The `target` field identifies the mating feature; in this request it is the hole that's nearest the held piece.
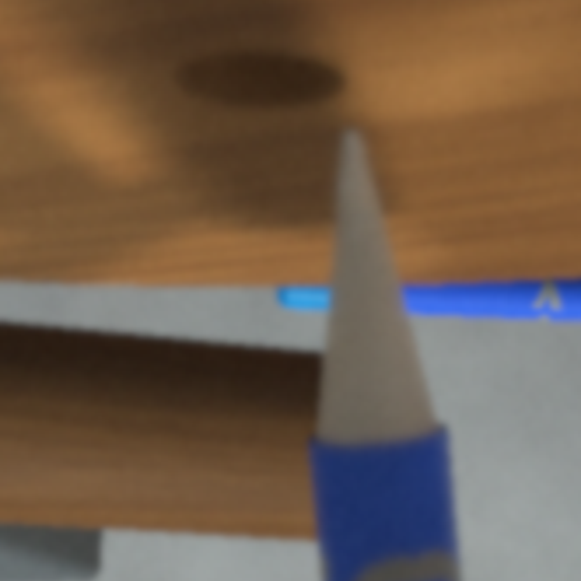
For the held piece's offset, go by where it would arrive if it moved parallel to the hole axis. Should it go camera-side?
Yes.
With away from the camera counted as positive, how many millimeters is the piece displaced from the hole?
6.5 mm
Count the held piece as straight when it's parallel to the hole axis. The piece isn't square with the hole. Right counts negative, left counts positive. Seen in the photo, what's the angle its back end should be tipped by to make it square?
6°
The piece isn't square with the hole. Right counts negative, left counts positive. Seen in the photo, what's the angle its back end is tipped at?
-6°
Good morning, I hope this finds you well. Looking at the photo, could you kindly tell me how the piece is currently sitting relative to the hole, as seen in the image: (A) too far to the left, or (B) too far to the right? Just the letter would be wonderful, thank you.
B
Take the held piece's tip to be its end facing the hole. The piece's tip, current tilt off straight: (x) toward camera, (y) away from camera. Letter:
x
